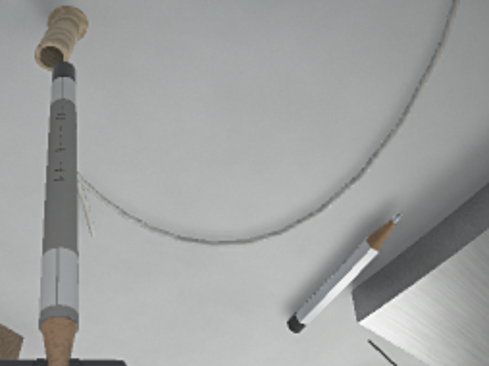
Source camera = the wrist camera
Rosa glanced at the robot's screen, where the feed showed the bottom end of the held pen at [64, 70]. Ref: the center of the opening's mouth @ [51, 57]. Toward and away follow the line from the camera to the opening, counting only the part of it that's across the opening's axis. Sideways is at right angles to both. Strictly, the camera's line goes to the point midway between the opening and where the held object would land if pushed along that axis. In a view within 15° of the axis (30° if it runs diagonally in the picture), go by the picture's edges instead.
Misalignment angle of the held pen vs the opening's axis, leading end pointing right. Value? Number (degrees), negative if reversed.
-9

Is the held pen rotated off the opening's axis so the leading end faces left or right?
Left

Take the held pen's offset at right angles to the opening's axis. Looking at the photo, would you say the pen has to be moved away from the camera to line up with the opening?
Yes
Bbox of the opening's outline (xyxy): [39, 46, 64, 67]
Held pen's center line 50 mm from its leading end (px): [62, 157]
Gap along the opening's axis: 14.5 mm
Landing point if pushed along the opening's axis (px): [71, 52]
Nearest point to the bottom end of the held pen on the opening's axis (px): [42, 74]
